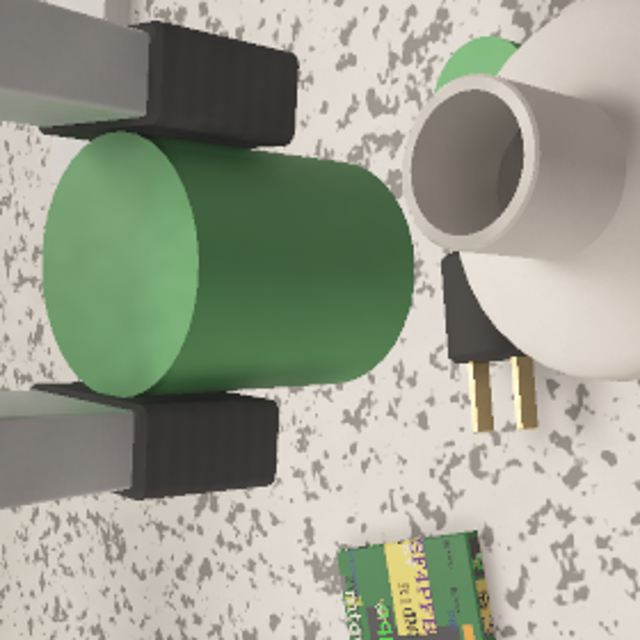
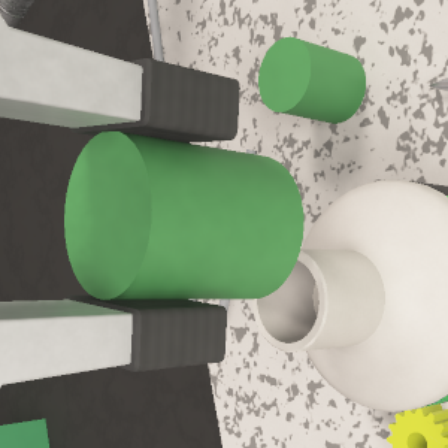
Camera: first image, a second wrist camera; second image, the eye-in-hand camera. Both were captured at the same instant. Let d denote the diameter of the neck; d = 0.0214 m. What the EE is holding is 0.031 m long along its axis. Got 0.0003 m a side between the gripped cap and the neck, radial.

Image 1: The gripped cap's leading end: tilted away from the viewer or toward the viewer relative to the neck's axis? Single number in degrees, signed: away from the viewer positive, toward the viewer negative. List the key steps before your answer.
If it were straight, the gripped cap would be seen about 46° from end-on
It's seen about 43° from end-on
Its tail end leans 46 - 43 = 3° toward the viewer, so its leading end points away from the viewer
=> +3
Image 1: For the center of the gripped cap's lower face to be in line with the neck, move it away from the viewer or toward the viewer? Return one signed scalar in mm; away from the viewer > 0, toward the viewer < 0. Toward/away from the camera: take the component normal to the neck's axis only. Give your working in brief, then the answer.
Image 1: leading end at (331, 274), neck at (464, 163)
Image 2: leading end at (253, 228), neck at (286, 300)
Let g be the gap along the axis, d the offset away from image 1's camera, and s the offset downward in image 1
s ≈ 14.9 mm
In image 1 it looks 12.8 mm out along the axis: 0.64 g + 0.77 d - 0.06 s = 12.8
In image 2 it looks 5.4 mm out along the axis: 0.69 g - 0.71 d - 0.17 s = 5.4
Solving: g = 16.1 mm, d = 4.4 mm
=> -4.4
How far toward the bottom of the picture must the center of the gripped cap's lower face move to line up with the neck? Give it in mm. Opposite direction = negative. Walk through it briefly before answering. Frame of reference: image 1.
Leading end at (331, 274), neck at (464, 163)
Gap along the axis ≈ 16.1 mm
Pushed straight on, it lands at (420, 280)
Its miss has a component of 121.2 px toward the bottom of the picture
Scale that way ≈ 8.15 px/mm
Offset = 121.2 / 8.15 = 14.9 mm
=> -14.9
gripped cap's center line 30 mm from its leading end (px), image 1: (123, 266)
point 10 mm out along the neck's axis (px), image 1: (410, 153)
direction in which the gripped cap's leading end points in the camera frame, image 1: [0.71, -0.07, 0.70]
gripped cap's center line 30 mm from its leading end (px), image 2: (110, 216)
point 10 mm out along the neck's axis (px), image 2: (251, 302)
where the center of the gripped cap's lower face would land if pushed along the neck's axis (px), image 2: (312, 231)
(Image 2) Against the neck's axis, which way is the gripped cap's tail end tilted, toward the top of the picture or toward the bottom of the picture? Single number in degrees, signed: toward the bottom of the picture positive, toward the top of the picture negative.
-1
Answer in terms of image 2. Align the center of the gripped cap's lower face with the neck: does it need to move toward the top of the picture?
no
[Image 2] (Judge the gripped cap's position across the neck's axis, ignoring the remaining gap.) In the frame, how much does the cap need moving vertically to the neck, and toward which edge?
14.0 mm, toward the bottom edge
